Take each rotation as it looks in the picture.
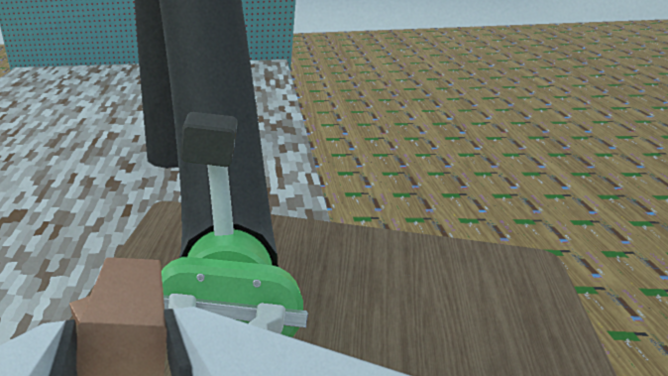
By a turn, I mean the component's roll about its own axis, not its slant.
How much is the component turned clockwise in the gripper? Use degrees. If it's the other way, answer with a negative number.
8
